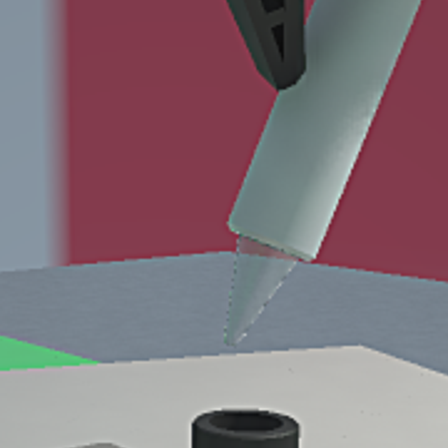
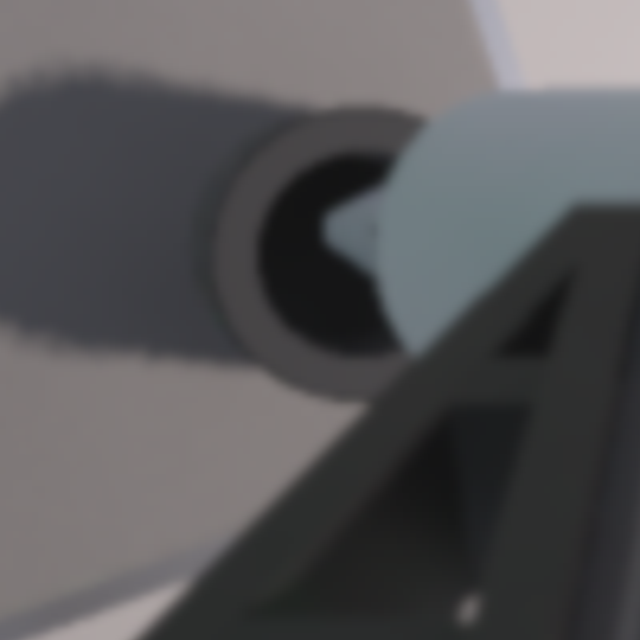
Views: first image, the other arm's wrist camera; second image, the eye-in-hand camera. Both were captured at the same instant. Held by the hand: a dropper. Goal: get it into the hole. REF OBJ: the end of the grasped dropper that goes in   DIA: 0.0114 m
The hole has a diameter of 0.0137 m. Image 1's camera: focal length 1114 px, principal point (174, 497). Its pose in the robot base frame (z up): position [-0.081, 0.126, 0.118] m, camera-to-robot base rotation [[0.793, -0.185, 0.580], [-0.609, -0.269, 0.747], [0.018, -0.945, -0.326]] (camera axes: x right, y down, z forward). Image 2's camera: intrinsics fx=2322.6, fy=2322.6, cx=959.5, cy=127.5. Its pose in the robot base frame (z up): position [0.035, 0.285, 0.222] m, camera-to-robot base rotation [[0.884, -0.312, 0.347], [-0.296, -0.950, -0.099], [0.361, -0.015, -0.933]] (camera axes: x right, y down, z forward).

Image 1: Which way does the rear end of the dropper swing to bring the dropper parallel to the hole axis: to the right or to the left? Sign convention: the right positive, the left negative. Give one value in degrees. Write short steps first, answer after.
Leading end at (229, 344)
50 mm back along its center line: (340, 69)
If it were straight, that would be at (239, 43)
The difference has a component of 102.8 px to the right
At about 6.0 px/mm, that's 102.8 / 6.0 = 17.1 mm
Its rear end leans asin(17.1 / 50) = 20° that way, so its leading end points to the left
So: -20

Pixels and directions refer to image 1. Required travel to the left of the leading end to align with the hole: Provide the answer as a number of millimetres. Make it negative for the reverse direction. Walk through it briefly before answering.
Leading end at (229, 344), hole at (246, 422)
Gap along the axis ≈ 14.0 mm
Pushed straight in, it lands at (226, 420)
Its miss has a component of 19.2 px to the left
Scale that way ≈ 5.48 px/mm
Offset = 19.2 / 5.48 = 3.5 mm
So: -3.5

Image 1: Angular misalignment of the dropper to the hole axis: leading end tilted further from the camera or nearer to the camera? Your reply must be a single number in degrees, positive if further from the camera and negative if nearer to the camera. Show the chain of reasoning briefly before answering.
If it were straight, the dropper would be seen about 79° from end-on
It's seen about 86° from end-on
Its rear end leans 86 - 79 = 7° further from the camera, so its leading end points nearer to the camera
So: -7

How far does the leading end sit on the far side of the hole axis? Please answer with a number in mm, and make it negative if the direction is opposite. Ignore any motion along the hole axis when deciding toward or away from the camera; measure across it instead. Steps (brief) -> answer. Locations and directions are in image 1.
Leading end at (229, 344), hole at (246, 422)
Gap along the axis ≈ 14.0 mm
Pushed straight in, it lands at (226, 420)
Its miss has a component of 1.1 px further from the camera
Scale that way ≈ 1.42 px/mm
Offset = 1.1 / 1.42 = 0.8 mm
So: 0.8

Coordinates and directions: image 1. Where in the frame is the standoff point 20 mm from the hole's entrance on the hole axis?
(250, 312)

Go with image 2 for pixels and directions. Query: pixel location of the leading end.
(342, 228)

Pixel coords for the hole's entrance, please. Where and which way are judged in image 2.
(364, 254)

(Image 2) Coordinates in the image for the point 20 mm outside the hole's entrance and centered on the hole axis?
(406, 266)

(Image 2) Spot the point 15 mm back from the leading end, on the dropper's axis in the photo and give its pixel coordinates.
(473, 239)

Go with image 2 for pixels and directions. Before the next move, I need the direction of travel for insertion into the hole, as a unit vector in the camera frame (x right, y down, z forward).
[-0.36, 0.02, 0.93]

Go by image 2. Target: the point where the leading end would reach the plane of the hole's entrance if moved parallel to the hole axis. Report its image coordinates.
(318, 223)
